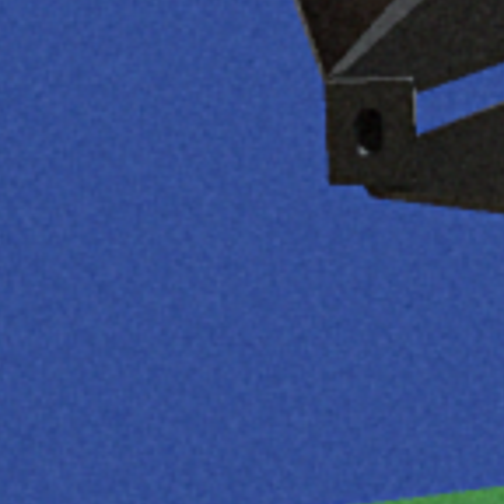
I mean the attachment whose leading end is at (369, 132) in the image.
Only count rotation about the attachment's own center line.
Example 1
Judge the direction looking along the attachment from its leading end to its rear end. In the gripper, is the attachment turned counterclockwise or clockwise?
Clockwise
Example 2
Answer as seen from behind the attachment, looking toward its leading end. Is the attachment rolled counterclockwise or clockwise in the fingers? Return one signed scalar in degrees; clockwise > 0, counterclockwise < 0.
-18
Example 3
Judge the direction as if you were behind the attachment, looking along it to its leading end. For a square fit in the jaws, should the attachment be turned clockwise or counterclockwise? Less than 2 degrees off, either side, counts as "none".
Clockwise
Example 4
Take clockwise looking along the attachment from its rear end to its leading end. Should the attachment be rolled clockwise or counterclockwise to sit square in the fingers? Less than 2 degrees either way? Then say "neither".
Clockwise
